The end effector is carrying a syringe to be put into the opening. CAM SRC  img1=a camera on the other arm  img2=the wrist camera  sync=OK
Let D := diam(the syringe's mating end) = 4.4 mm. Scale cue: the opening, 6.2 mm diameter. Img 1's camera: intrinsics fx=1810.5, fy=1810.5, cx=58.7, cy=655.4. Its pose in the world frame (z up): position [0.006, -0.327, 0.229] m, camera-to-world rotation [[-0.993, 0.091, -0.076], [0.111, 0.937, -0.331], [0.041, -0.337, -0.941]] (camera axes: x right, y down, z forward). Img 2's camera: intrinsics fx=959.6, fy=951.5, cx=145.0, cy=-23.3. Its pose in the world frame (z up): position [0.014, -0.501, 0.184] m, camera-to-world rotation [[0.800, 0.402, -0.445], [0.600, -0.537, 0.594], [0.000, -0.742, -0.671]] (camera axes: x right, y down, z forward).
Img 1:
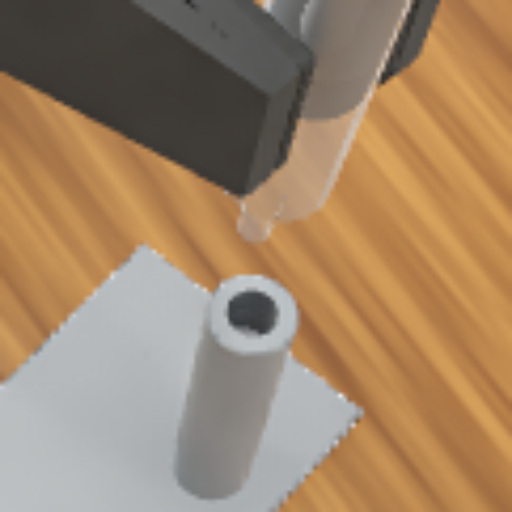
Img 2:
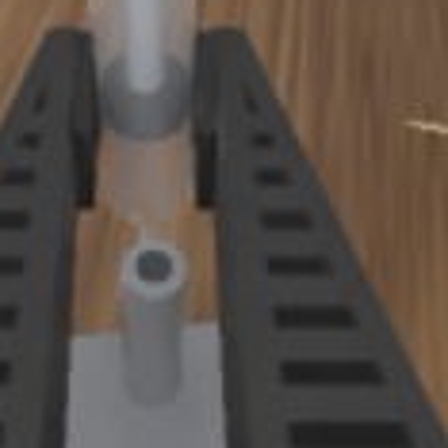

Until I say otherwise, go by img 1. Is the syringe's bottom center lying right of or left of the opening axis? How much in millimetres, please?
2.4 mm left
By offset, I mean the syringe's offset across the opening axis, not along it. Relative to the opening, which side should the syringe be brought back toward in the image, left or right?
Right
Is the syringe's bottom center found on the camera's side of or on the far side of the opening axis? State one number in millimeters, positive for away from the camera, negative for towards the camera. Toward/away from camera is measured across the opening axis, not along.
+2.2
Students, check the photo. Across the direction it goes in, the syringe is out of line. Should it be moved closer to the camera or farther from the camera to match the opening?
Closer
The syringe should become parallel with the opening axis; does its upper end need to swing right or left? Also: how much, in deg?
3° left
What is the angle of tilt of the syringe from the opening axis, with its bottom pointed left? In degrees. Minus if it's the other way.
+3
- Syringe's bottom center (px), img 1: (253, 229)
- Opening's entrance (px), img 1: (252, 313)
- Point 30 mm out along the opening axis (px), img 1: (294, 161)
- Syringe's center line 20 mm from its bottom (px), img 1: (292, 122)
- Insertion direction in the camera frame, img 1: [-0.04, 0.34, 0.94]
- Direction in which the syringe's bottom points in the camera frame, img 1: [-0.10, 0.31, 0.94]
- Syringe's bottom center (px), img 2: (150, 238)
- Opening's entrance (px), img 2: (154, 266)
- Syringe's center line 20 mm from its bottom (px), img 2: (147, 151)
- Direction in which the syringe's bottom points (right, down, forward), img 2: [0.02, 0.78, 0.63]
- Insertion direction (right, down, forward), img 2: [0.00, 0.74, 0.67]
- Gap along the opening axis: 13.3 mm
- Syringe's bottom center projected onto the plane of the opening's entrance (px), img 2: (150, 284)
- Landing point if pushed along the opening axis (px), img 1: (237, 292)
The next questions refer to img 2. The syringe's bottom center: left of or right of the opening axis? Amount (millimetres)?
0.6 mm left
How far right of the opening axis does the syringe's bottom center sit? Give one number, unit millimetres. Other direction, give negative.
-0.6
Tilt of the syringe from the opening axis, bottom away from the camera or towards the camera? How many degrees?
3° towards
